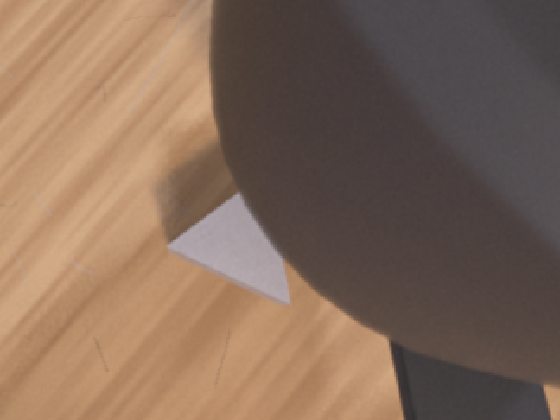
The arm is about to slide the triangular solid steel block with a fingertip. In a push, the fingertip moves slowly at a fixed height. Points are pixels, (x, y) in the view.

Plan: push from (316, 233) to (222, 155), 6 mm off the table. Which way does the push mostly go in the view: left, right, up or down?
left

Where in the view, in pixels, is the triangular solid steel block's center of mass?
(238, 244)

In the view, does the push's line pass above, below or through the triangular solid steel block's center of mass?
Above it

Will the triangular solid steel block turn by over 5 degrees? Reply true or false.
true
